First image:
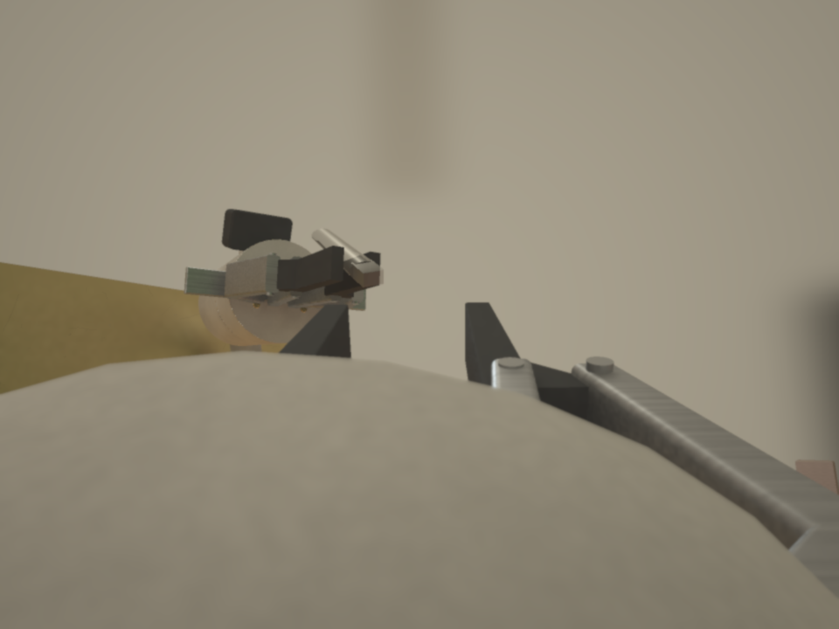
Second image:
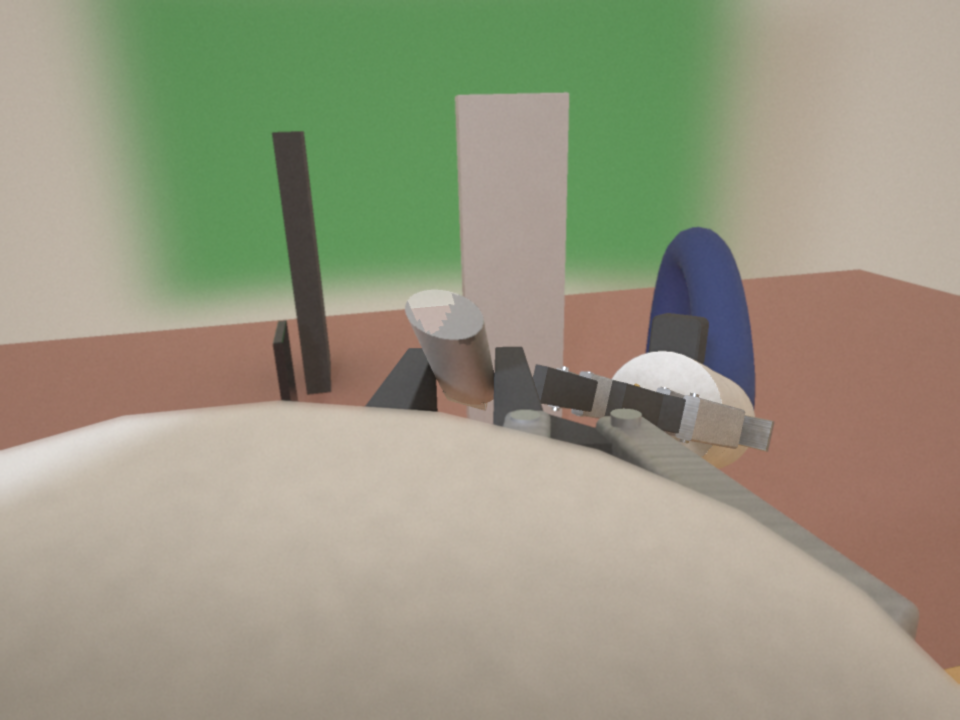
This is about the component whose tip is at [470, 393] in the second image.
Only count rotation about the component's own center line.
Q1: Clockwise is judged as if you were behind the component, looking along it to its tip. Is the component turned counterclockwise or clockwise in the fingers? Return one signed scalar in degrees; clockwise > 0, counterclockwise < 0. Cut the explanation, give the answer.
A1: 16

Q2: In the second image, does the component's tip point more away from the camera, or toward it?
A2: away

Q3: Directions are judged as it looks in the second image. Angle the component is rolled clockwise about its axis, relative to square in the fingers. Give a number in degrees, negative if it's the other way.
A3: 16
